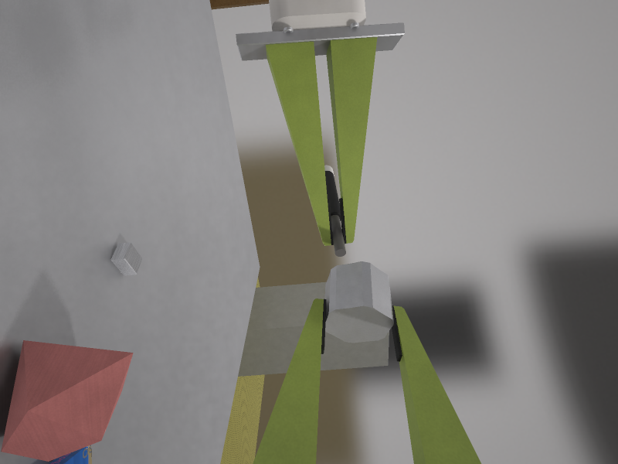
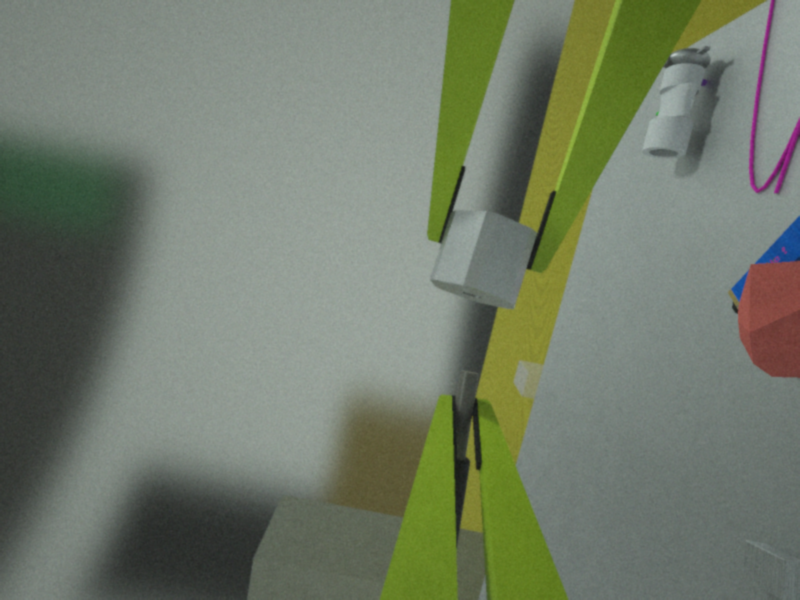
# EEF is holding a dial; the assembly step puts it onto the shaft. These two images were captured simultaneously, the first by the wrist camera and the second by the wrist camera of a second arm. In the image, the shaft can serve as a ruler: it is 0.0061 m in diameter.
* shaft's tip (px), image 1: (340, 253)
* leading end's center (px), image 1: (356, 281)
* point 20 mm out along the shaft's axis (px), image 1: (345, 282)
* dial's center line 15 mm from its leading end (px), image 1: (357, 308)
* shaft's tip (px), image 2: (469, 372)
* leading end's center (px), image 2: (472, 295)
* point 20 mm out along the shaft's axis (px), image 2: (479, 313)
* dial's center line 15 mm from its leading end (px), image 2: (485, 251)
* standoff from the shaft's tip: 25 mm
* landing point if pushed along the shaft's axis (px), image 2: (459, 371)
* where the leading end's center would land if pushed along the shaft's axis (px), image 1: (348, 243)

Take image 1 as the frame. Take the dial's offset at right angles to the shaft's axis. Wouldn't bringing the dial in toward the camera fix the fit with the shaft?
No

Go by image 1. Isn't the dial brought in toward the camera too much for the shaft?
Yes

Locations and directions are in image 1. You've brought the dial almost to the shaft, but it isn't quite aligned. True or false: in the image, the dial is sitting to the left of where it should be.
False

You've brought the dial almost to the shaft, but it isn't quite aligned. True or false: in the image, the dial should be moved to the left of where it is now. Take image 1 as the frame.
True

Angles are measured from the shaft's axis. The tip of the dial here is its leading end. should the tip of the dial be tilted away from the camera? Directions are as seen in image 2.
yes

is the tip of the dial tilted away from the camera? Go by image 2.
no
